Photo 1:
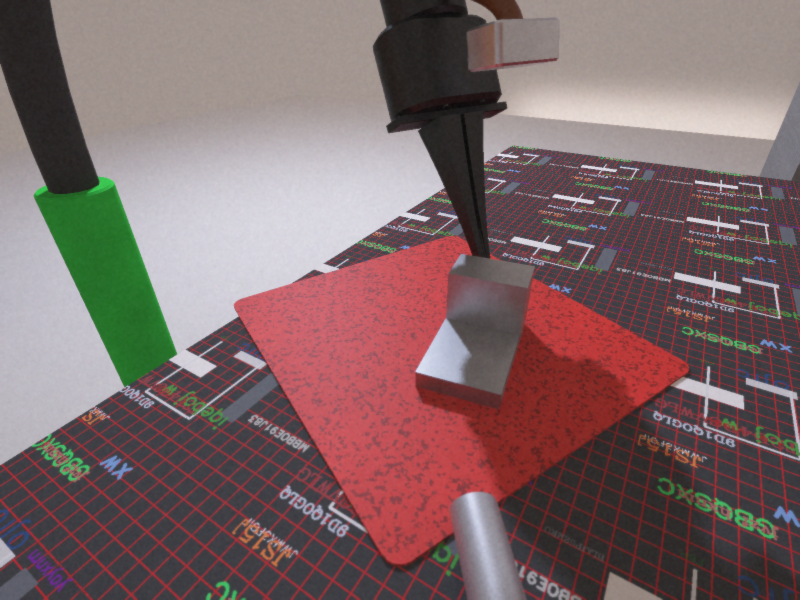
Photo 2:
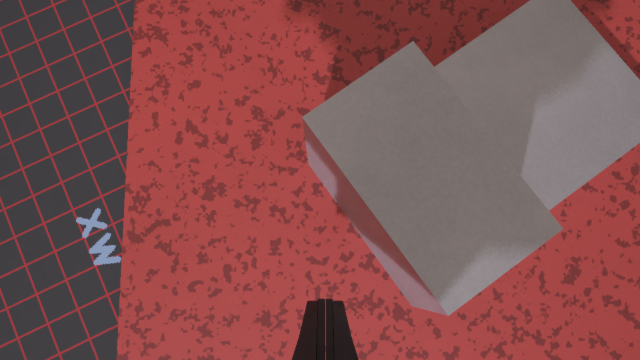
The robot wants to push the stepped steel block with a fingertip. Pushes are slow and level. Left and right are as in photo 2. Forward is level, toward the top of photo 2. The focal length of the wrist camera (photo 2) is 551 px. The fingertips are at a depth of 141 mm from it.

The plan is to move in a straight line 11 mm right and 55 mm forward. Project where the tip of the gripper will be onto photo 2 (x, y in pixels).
(364, 104)

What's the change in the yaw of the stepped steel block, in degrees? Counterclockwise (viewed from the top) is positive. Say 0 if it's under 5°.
-27
